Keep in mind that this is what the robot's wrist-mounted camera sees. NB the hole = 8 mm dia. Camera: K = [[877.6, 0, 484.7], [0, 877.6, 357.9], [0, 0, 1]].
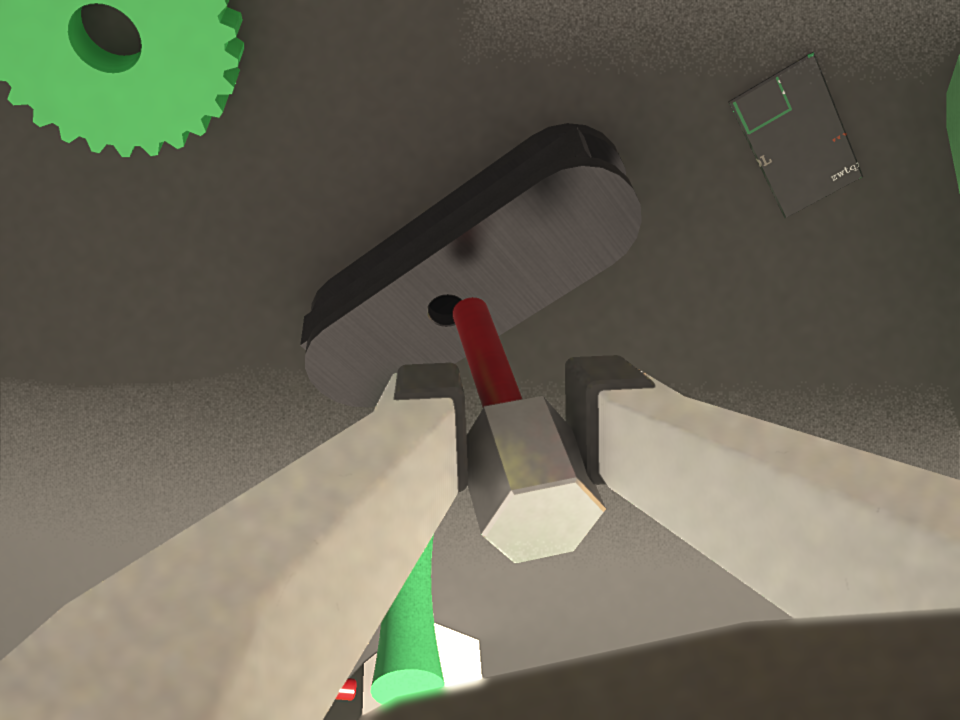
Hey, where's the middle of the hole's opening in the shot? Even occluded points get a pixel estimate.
(447, 310)

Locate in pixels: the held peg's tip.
(469, 310)

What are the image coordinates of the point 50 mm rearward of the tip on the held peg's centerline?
(536, 498)

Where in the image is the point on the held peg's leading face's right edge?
(483, 307)

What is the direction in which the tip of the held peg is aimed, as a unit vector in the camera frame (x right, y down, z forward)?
[-0.22, -0.62, 0.76]

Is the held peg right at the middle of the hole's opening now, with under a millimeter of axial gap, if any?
no

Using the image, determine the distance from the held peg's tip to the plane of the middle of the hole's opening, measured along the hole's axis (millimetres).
10.2 mm

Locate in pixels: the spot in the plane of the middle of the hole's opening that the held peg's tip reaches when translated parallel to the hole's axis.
(466, 280)

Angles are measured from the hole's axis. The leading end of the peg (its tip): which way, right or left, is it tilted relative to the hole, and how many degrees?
Left, 8°

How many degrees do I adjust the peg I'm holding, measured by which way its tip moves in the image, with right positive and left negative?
8°

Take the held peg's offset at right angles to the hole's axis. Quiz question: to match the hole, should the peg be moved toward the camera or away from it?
Away from it

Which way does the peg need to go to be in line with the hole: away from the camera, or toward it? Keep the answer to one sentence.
It needs to go away from the camera.

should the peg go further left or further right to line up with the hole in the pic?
further left

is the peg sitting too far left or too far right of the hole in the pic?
too far right

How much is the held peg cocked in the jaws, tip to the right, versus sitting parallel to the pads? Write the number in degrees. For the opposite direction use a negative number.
-8
